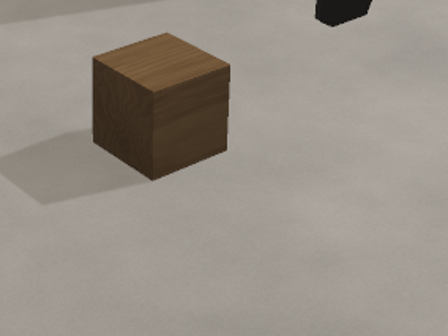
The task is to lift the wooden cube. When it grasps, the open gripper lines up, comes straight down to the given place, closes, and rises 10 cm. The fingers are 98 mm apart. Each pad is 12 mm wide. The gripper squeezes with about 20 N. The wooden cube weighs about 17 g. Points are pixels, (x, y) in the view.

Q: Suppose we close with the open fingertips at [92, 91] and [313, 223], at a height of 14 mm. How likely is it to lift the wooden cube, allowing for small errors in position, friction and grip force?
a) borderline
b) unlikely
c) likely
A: c
